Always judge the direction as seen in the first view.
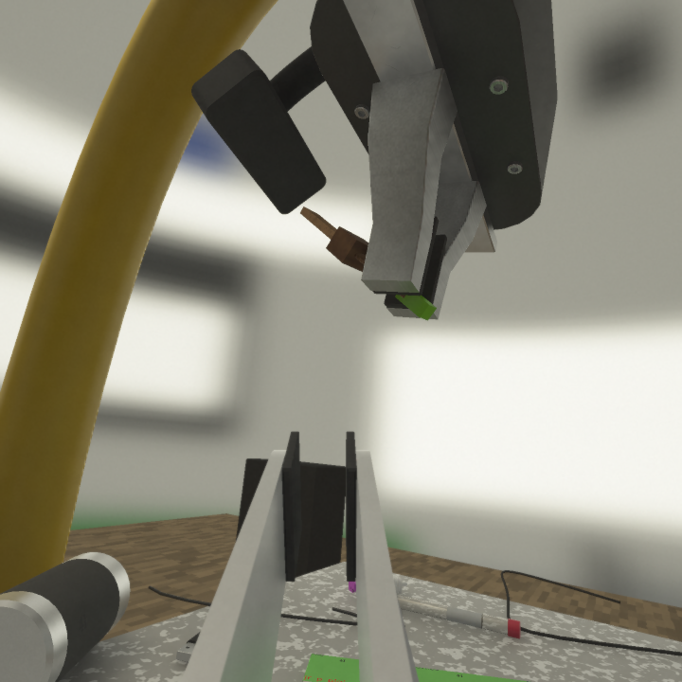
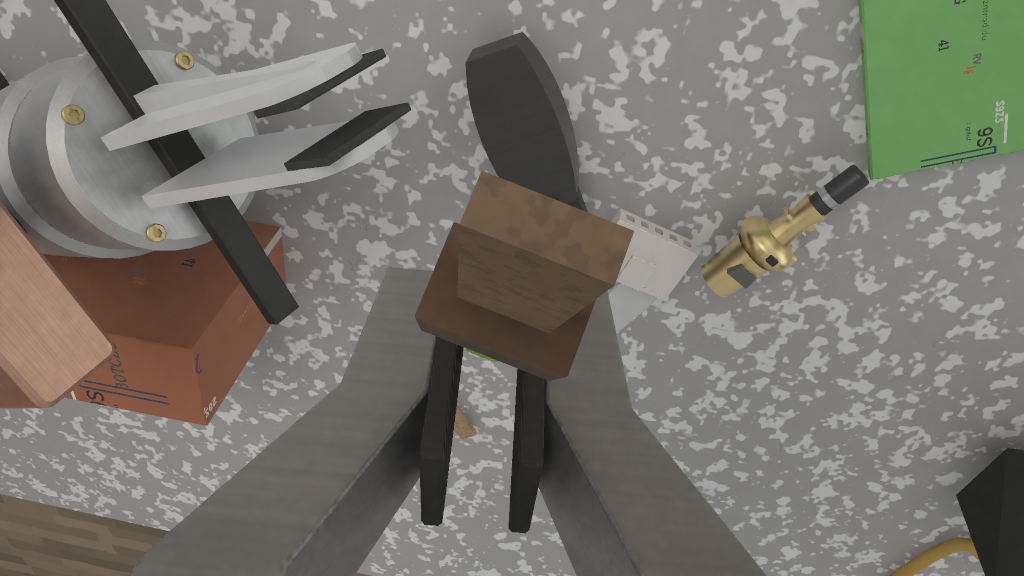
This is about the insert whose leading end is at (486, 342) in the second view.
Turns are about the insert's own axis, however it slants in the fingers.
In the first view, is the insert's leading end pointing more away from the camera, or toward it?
toward
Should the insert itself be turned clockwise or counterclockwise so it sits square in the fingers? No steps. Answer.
clockwise
